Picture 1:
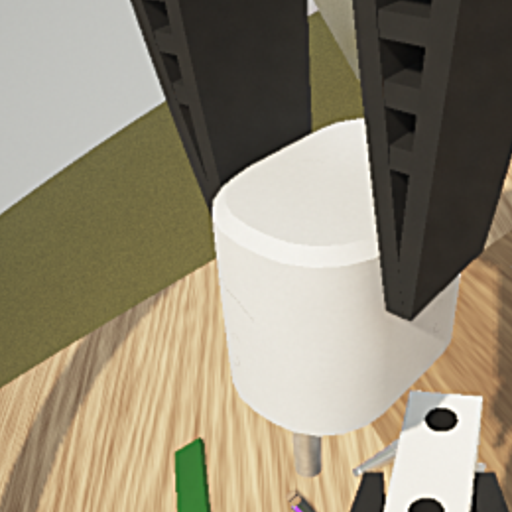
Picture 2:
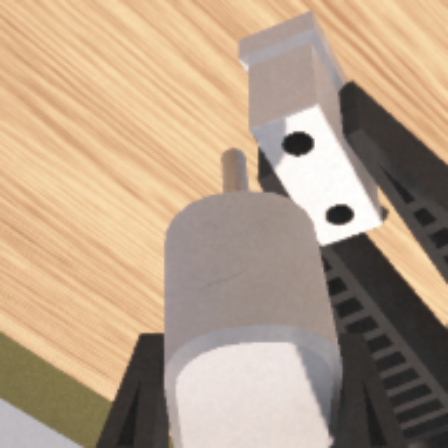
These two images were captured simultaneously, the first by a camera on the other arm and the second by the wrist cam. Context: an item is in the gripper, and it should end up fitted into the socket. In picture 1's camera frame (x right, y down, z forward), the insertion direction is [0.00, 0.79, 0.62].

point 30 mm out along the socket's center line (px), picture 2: (331, 308)
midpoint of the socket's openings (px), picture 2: (319, 180)
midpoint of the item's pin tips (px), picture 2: (234, 198)
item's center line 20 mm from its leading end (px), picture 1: (346, 345)
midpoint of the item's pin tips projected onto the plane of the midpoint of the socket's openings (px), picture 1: (345, 436)
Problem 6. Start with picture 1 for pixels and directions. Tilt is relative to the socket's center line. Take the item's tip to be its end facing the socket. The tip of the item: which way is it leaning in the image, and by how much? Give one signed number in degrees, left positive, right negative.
5°
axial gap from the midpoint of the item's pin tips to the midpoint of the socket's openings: 0.08 cm
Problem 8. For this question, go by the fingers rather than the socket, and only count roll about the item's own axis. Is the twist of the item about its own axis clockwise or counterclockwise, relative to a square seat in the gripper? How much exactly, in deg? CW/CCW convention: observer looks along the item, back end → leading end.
1° counterclockwise
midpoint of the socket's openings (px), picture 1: (434, 463)
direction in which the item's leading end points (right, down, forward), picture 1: [-0.09, 0.79, 0.61]
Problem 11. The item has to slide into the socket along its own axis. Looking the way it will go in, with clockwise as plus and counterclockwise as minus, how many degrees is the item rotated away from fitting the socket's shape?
+25°
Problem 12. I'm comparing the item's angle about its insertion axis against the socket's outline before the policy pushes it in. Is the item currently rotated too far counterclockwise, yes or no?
No.
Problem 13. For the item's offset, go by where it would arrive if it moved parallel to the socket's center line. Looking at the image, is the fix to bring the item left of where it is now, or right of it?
The fix is to bring it right.
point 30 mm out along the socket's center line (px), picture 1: (434, 324)
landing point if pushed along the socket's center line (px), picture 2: (234, 195)
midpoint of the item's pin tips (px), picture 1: (345, 433)
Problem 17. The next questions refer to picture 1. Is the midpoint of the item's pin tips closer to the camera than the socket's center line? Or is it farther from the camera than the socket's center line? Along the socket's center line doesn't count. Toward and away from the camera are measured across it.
farther
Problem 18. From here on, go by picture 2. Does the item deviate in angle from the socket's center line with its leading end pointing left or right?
left
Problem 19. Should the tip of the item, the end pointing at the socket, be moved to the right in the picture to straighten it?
Yes
